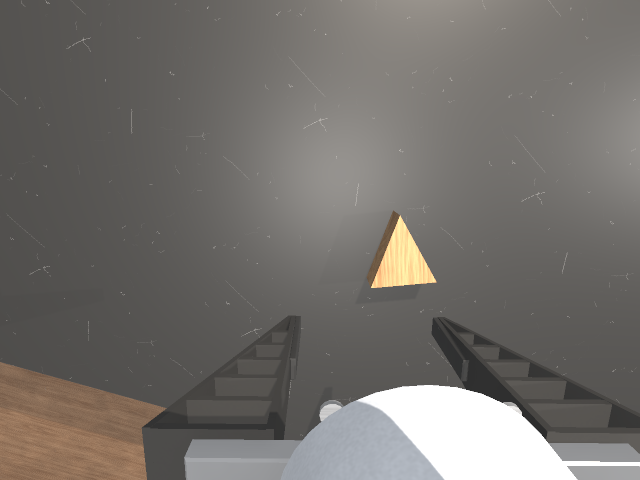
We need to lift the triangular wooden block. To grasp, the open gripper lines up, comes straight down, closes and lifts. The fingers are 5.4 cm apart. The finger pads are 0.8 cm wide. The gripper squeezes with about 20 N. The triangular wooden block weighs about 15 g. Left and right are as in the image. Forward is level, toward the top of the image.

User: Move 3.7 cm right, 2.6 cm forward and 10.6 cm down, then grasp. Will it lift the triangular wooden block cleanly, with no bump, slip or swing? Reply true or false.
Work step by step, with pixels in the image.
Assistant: Open fingertips: (363, 220) and (444, 220)
Their height above the table: 1.2 cm
Way in: clear.
The fingers overlap it by 1.2 cm from their tips.
Width at the pads: 0.7 cm
Once gripped, the pads press on it about 25° from head-on.
Weight: about 15 g
Center of mass: (398, 257), 2.6 cm horizontally from the middle of where it's gripped
The pads can hold that.
Answer: true
